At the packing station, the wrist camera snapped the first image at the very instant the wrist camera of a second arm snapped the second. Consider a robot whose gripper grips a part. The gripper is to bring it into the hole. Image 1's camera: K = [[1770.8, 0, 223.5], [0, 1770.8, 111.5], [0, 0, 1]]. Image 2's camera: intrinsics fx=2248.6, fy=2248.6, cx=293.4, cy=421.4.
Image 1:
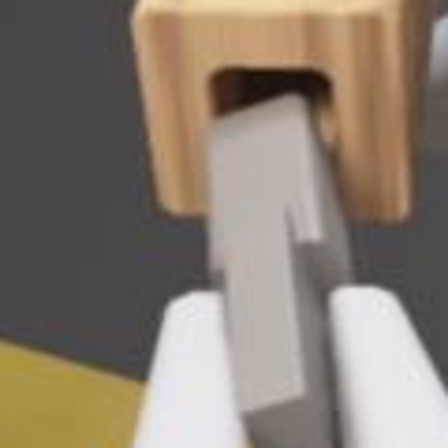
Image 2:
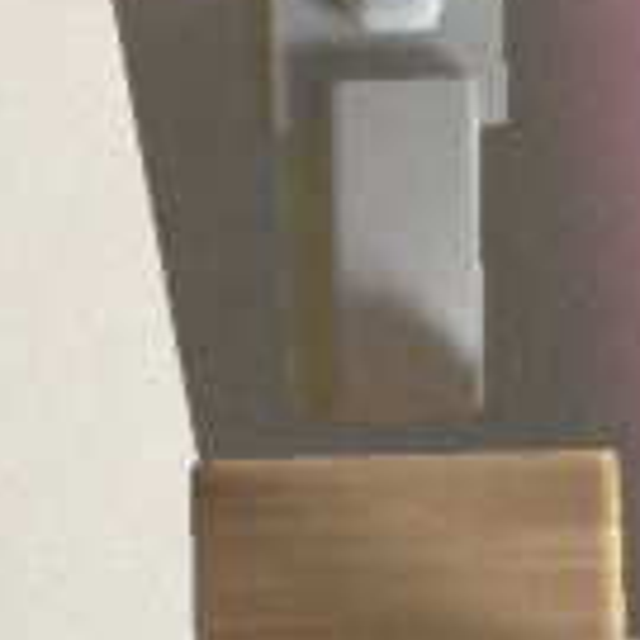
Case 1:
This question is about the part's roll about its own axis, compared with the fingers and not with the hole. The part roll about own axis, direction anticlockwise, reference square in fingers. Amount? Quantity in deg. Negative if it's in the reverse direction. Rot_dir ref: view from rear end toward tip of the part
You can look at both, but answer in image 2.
21

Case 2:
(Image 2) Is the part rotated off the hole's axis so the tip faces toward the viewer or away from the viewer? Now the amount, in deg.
Away, 12°

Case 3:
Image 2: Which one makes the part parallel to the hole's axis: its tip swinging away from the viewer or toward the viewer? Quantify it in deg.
Toward, 12°

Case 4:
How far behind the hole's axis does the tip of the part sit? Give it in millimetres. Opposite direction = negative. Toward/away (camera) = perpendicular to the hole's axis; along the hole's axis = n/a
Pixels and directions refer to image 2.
-0.1

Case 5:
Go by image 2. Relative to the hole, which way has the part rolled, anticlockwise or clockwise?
Anticlockwise

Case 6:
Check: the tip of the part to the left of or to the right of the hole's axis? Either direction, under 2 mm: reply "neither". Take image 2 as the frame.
neither
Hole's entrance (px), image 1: [274, 120]
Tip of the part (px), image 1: [269, 146]
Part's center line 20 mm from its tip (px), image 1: [284, 287]
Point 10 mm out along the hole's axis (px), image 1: [258, 185]
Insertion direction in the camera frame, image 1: [0.17, -0.60, 0.78]
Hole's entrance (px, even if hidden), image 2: [391, 463]
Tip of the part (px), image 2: [382, 408]
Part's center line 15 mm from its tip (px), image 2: [377, 178]
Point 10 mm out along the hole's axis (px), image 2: [386, 310]
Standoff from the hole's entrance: 3.6 mm
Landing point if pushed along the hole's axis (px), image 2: [384, 463]
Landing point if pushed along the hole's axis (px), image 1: [274, 124]

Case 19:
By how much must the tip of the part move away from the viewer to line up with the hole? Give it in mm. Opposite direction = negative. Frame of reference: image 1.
-0.5
